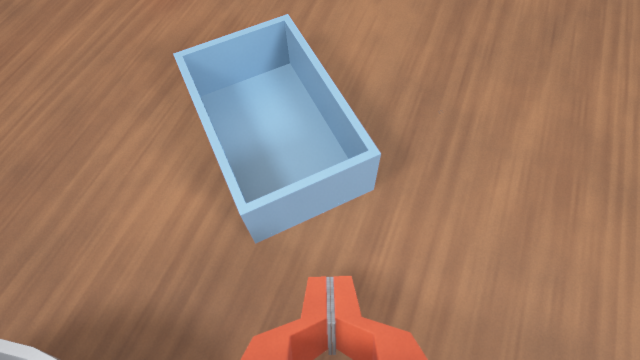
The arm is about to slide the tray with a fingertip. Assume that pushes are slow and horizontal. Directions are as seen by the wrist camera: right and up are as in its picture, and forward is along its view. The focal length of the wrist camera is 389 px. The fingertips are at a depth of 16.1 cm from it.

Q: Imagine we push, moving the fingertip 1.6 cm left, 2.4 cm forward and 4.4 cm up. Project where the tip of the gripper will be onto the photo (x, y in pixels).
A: [295, 185]

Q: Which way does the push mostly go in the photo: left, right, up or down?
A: up

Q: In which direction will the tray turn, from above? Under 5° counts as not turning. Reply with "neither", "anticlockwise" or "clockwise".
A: neither
